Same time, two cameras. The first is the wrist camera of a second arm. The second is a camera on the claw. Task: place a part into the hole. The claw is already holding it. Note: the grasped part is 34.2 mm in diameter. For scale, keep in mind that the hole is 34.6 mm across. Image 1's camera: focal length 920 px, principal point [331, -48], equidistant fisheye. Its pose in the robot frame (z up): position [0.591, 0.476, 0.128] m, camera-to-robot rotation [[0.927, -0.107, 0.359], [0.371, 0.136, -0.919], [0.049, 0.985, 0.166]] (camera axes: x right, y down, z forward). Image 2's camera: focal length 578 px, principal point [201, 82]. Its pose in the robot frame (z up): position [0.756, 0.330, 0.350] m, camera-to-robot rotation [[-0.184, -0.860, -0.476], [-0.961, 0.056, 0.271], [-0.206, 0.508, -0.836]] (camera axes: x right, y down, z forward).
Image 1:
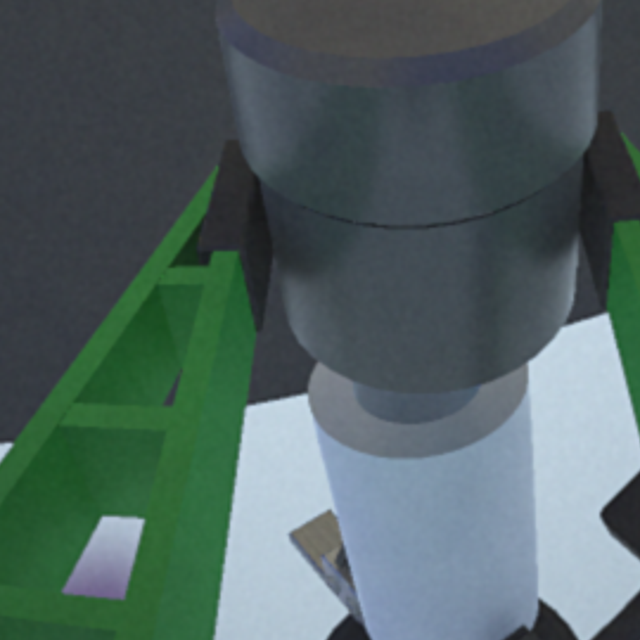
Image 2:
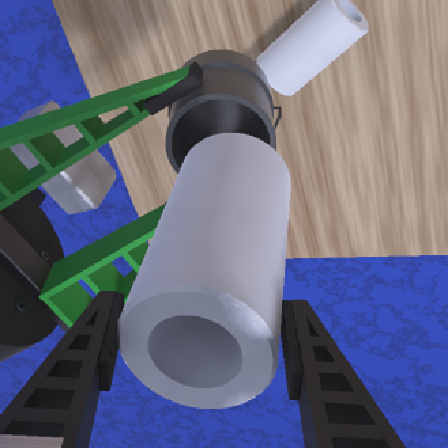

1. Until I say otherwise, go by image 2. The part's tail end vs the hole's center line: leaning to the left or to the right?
Left
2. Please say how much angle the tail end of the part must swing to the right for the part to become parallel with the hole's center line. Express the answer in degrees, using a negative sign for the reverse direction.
9
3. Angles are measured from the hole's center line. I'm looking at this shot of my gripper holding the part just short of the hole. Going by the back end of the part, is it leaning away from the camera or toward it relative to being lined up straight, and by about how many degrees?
Away from the camera, 2°
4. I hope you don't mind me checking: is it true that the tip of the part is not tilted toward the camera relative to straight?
No
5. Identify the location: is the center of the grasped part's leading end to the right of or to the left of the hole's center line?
Right
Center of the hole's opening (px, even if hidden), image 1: [429, 284]
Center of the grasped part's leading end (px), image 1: [417, 379]
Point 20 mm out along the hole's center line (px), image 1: [434, 377]
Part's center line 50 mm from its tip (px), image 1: [445, 564]
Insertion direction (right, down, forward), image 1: [-0.11, -0.91, -0.40]
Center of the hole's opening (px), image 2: [220, 145]
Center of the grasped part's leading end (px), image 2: [234, 181]
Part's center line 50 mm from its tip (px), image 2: [207, 298]
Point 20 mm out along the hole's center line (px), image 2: [220, 174]
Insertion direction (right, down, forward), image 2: [0.03, -0.36, 0.93]
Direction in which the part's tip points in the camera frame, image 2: [0.18, -0.38, 0.91]
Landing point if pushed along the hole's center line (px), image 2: [233, 145]
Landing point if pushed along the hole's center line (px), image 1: [408, 267]
